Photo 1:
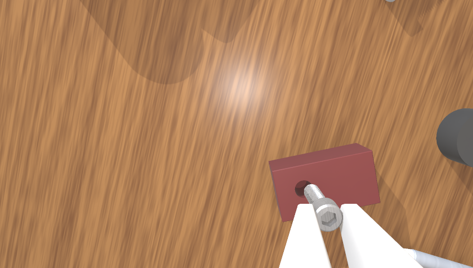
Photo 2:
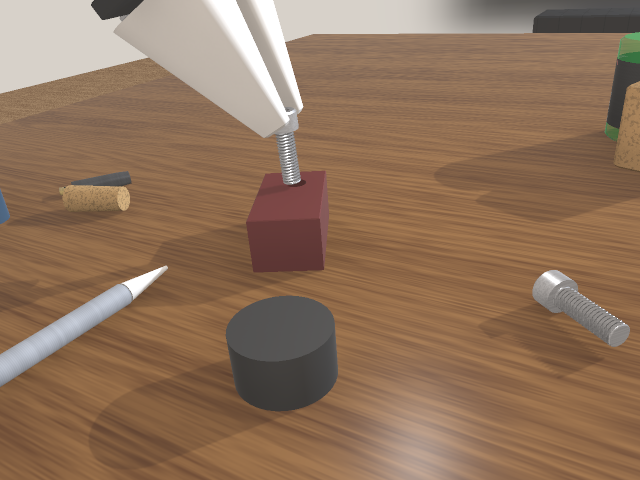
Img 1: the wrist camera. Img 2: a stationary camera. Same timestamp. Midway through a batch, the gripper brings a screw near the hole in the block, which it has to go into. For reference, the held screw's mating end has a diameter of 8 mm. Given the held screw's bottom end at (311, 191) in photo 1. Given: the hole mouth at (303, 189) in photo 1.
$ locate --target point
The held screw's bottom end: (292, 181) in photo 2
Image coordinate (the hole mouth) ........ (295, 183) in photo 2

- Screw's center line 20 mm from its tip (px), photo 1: (321, 207)
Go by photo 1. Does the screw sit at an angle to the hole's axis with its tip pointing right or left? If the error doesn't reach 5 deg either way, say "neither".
neither
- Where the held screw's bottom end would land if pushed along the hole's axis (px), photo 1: (310, 189)
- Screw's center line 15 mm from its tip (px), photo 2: (286, 148)
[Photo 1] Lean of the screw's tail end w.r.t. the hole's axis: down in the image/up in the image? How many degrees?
3 deg down
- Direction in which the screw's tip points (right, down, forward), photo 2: [0.12, 0.88, 0.46]
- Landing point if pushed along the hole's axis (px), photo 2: (292, 185)
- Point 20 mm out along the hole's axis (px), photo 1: (312, 203)
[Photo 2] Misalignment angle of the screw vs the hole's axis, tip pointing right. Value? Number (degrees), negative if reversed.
+3
